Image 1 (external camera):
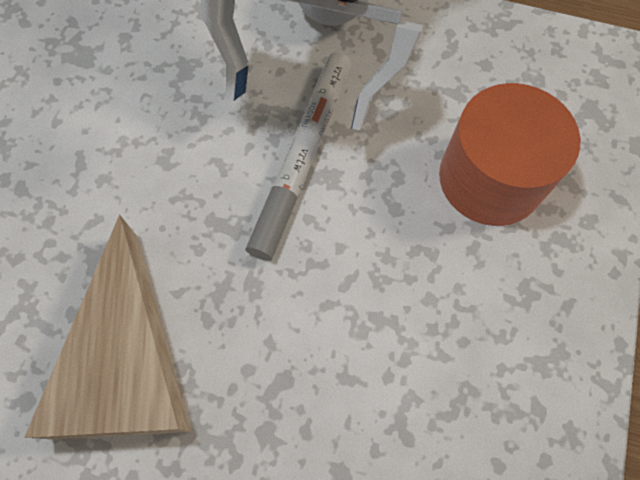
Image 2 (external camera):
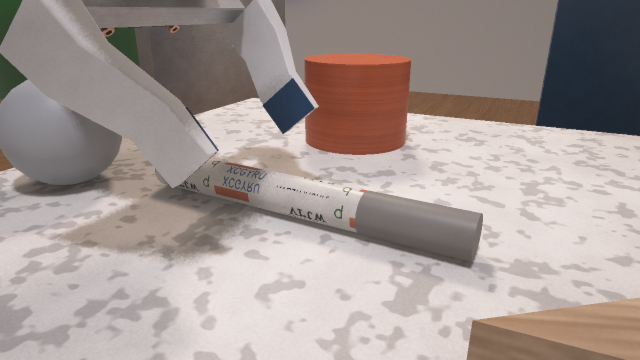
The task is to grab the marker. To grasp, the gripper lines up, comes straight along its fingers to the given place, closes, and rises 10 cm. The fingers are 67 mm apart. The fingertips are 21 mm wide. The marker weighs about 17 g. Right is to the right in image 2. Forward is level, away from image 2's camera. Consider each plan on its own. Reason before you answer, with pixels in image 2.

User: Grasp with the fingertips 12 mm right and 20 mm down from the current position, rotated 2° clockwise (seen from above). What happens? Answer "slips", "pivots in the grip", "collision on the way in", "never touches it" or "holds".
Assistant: Open fingertips: (237, 224) and (326, 164)
Their height above the table: 11 mm
Way in: clear.
The fingers overlap it by 15 mm from their tips.
Width at the pads: 15 mm
Once gripped, the pads press on it head-on.
Weight: about 17 g
Center of mass: (295, 196)
The pads can hold that.
Answer: holds

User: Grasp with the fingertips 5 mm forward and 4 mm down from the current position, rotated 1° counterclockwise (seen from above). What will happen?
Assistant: Open fingertips: (207, 173) and (297, 126)
Their height above the table: 27 mm
Way in: clear.
Between the pads: nothing. They close 6 mm short of it.
Answer: The fingers miss it, and close on air.

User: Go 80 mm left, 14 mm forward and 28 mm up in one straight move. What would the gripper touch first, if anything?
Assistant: Path of the gripper's tip: (257, 140) to (50, 58)
Height above the table: 31 mm to 60 mm
Nothing is in the way.
Answer: Nothing

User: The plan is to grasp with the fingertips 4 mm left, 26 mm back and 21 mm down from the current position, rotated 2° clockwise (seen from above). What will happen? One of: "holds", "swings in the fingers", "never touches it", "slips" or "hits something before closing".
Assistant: Open fingertips: (166, 270) and (289, 188)
Their height above the table: 10 mm
Way in: a finger hits the marker at (251, 167).
Answer: hits something before closing

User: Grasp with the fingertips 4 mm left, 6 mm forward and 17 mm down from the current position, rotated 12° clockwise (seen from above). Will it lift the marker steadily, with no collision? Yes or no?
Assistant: Open fingertips: (182, 205) and (303, 157)
Their height above the table: 14 mm
Way in: clear.
The fingers overlap it by 11 mm from their tips.
Width at the pads: 16 mm
Once gripped, the pads press on it about 15° from head-on.
Weight: about 17 g
Center of mass: (295, 196)
The pads can hold that.
Answer: Yes

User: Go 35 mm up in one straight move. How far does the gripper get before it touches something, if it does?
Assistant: Path of the gripper's tip: (257, 140) to (252, 43)
Height above the table: 31 mm to 66 mm
Nothing is in the way.
Answer: All the way

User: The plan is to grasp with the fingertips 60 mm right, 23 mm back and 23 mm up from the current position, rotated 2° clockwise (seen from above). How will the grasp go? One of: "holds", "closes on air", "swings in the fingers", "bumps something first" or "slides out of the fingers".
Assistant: Open fingertips: (406, 109) and (457, 76)
Their height above the table: 54 mm
Way in: clear.
Between the pads: nothing. They close 49 mm to the side of it.
Answer: closes on air
